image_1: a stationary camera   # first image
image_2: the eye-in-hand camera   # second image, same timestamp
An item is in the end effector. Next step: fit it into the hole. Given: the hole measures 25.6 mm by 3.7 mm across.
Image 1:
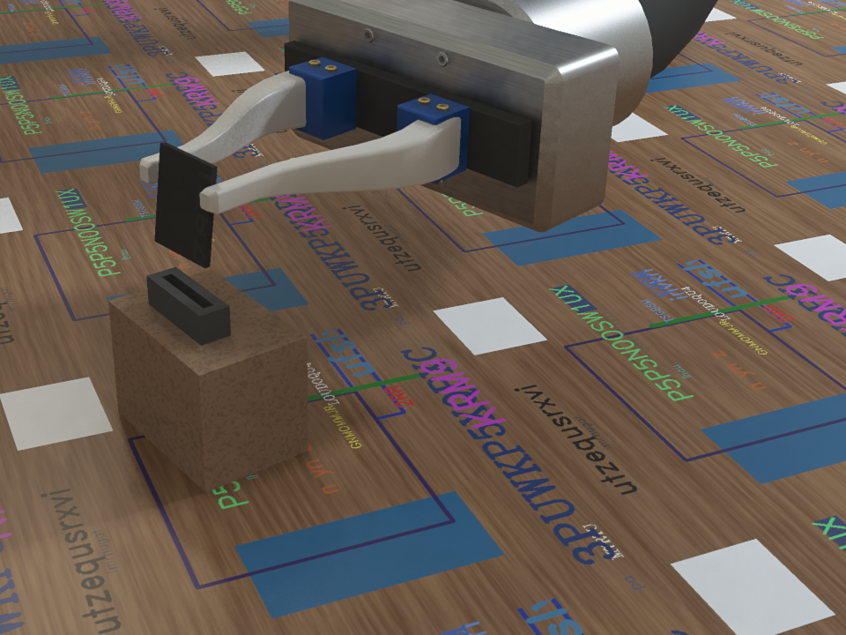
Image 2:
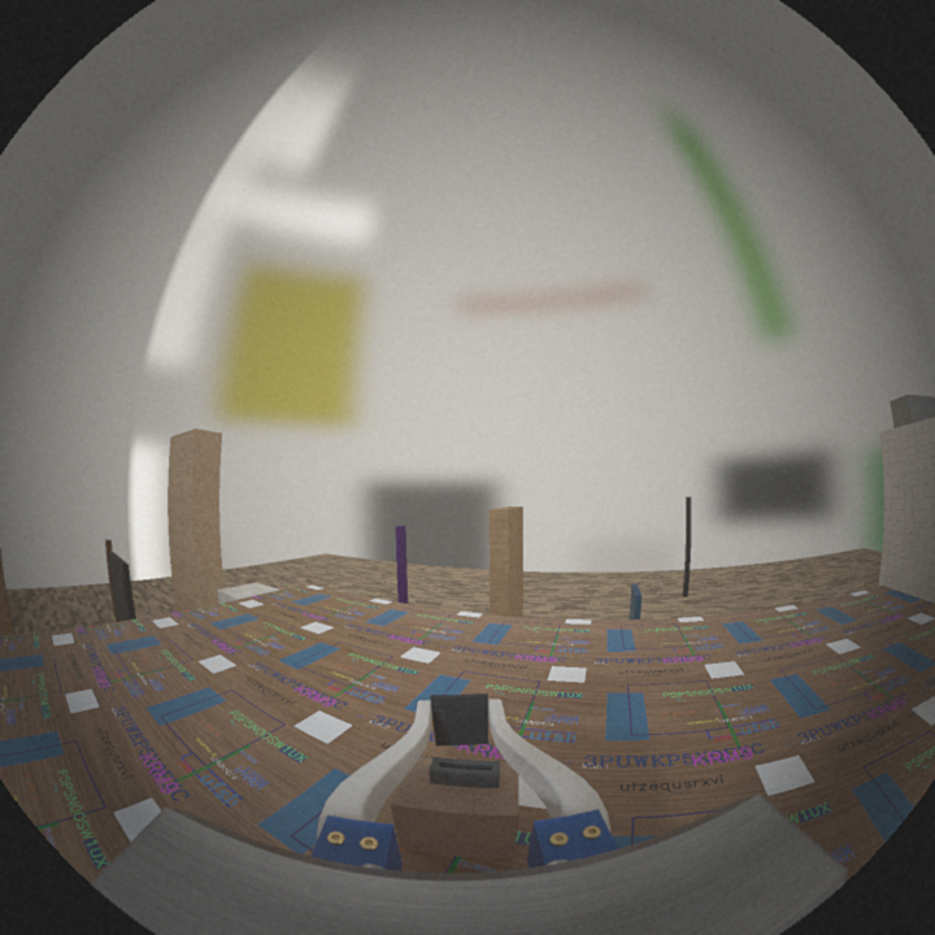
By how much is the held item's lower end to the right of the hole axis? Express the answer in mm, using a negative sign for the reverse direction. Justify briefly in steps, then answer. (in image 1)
Bottom at (181, 254), hole at (187, 290)
Gap along the axis ≈ 13.8 mm
Pushed straight in, it lands at (184, 294)
Its miss has a component of 3.3 px to the left
Scale that way ≈ 3.27 px/mm
Offset = 3.3 / 3.27 = 1.0 mm
Answer: -1.0
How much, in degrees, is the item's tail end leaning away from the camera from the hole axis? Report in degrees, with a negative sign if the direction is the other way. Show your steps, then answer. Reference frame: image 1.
Bottom at (181, 254)
30 mm back along its center line: (187, 160)
If it were straight, that would be at (176, 162)
The difference has a component of 2.3 px further from the camera
At about 1.31 px/mm, that's 2.3 / 1.31 = 1.8 mm
Its tail end leans asin(1.8 / 30) = 3° that way, so its bottom points nearer to the camera
Answer: +3
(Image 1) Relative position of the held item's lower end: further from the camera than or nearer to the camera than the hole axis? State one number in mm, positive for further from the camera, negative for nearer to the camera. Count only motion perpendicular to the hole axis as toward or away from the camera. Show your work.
Image 1: bottom at (181, 254), hole at (187, 290)
Image 2: bottom at (461, 744), hole at (465, 766)
Let g be the gap along the axis, d the offset away from image 1's camera, and s the offset to the right in image 1
s ≈ -1.0 mm
In image 1 it looks 11.1 mm out along the axis: 0.88 g + 0.47 d = 11.1
In image 2 it looks -1.2 mm across the axis (right is positive): 0.8 d - 0.6 s = -1.2
Solving: g = 13.8 mm, d = -2.2 mm
Answer: -2.2
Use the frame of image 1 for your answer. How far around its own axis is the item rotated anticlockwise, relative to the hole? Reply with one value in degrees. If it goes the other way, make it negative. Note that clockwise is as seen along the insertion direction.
+9
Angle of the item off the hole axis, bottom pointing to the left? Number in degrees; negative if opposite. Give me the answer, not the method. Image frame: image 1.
+6
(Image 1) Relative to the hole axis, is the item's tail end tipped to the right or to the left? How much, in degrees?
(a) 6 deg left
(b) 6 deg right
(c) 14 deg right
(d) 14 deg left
b
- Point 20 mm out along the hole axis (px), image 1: (183, 232)
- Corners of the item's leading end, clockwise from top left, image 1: (154, 241), (159, 240), (209, 267), (204, 268)
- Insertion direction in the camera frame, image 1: [-0.03, 0.87, 0.49]
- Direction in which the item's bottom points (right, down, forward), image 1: [-0.13, 0.90, 0.41]
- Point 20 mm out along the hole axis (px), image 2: (464, 737)
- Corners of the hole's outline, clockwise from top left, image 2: (439, 761), (492, 765), (492, 770), (437, 766)
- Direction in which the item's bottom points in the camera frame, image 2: [0.03, 1.00, 0.04]
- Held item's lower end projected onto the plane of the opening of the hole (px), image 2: (462, 763)
